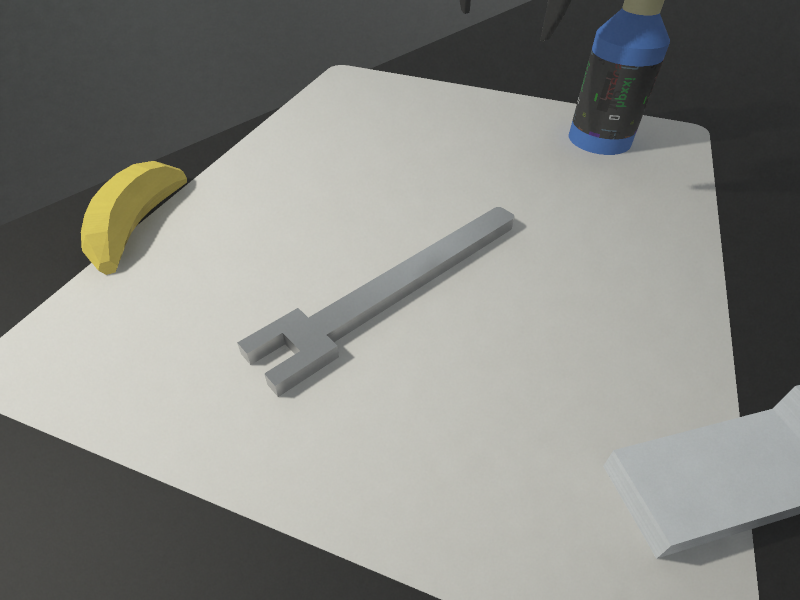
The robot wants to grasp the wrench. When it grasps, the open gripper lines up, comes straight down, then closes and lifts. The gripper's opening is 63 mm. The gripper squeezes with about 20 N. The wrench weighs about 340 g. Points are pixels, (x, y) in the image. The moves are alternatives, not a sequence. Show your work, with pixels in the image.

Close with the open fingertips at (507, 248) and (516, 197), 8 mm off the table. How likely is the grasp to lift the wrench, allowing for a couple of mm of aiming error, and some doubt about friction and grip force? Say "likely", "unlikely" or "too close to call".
Way in: clear.
The fingers overlap it by 3 mm from their tips.
They only catch its edge, so the first finger pushes it aside.
Answer: unlikely

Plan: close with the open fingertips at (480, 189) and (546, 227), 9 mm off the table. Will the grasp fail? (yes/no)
Way in: clear.
Between the pads: nothing. They close 4 mm to the side of it.
Answer: yes

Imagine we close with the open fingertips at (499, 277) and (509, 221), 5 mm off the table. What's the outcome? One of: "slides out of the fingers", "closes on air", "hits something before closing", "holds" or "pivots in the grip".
Way in: a finger hits the wrench at (512, 214).
Answer: hits something before closing

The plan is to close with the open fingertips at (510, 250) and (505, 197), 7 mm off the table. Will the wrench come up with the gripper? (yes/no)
Way in: clear.
The fingers overlap it by 3 mm from their tips.
They meet a corner or a slope.
That's too steep for friction to hold.
Answer: no

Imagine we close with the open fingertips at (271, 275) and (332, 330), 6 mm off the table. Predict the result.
Way in: a finger hits the wrench at (330, 329).
Answer: A finger hits the wrench on the way in.

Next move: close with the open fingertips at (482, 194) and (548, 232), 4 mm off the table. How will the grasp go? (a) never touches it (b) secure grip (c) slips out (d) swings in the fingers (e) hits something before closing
Way in: clear.
Between the pads: nothing. They close 6 mm to the side of it.
Answer: a

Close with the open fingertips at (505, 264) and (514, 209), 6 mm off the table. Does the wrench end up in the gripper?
Way in: clear.
The fingers overlap it by 5 mm from their tips.
They only catch its edge, so the first finger pushes it aside.
Answer: No.

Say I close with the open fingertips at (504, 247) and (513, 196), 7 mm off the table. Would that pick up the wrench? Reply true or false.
Way in: clear.
The fingers overlap it by 4 mm from their tips.
They meet a corner or a slope.
That's too steep for friction to hold.
Answer: false
